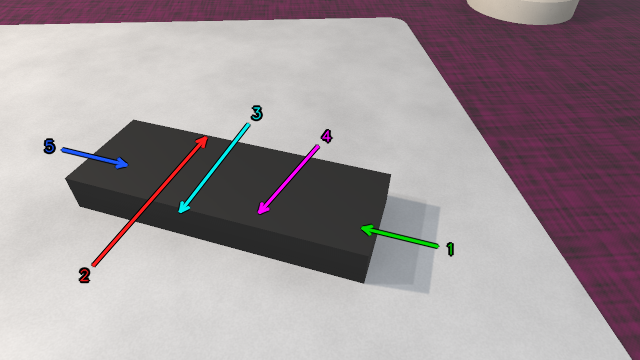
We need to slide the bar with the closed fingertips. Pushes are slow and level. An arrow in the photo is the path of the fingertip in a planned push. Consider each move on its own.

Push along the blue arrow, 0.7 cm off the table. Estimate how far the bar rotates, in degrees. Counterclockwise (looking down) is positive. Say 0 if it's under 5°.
0

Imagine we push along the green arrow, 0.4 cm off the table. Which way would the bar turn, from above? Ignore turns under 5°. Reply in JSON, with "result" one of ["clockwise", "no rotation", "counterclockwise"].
{"result": "no rotation"}
